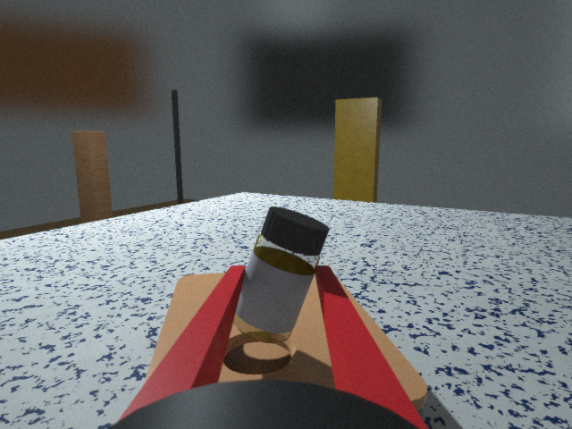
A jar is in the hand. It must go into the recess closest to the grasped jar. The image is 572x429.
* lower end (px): (259, 326)
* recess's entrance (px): (257, 350)
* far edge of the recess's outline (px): (257, 333)
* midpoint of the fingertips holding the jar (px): (280, 268)
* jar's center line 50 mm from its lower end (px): (295, 228)
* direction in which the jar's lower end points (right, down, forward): [-0.33, 0.93, 0.17]
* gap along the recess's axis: 11.5 mm
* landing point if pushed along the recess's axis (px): (260, 349)
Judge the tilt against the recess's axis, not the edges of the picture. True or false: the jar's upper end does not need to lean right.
true
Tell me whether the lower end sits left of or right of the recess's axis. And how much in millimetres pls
right, 1.3 mm
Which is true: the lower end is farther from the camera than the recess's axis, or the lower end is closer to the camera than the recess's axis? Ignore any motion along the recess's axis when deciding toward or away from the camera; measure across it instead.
farther
